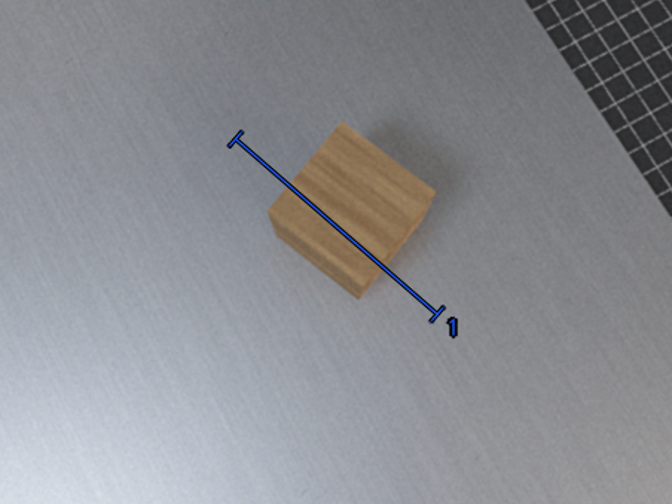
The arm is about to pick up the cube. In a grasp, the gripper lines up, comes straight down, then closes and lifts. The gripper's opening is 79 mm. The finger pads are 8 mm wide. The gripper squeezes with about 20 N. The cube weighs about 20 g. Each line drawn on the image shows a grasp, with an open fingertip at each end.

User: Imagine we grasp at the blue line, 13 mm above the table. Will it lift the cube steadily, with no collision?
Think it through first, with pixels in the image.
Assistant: Open fingertips: (235, 139) and (437, 314)
Way in: clear.
The fingers overlap it by 20 mm from their tips.
Width at the pads: 32 mm
Once gripped, the pads press on it head-on.
Weight: about 20 g
Center of mass: (350, 215), 5 mm horizontally from the middle of where it's gripped
The pads can hold that.
Answer: Yes.
